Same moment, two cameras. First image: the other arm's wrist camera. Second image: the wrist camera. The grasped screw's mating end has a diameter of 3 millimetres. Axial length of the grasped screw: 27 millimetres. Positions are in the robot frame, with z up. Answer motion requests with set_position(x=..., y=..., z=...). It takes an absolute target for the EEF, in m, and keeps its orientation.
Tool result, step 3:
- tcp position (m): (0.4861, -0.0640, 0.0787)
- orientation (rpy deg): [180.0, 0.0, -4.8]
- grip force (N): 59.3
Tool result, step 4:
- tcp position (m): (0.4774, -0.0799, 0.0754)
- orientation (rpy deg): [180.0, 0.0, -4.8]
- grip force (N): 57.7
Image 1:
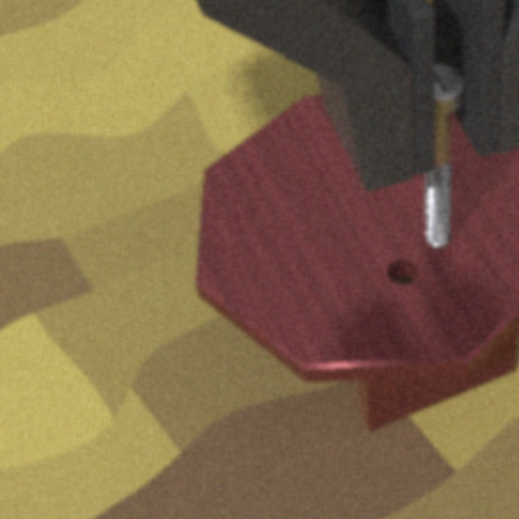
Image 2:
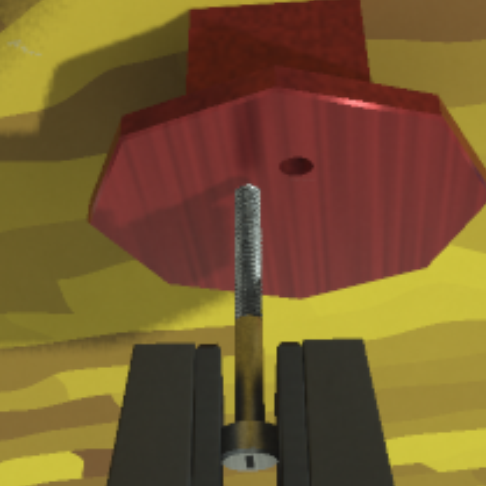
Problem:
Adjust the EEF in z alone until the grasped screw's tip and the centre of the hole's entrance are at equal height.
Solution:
set_position(x=0.4774, y=-0.0799, z=0.0738)
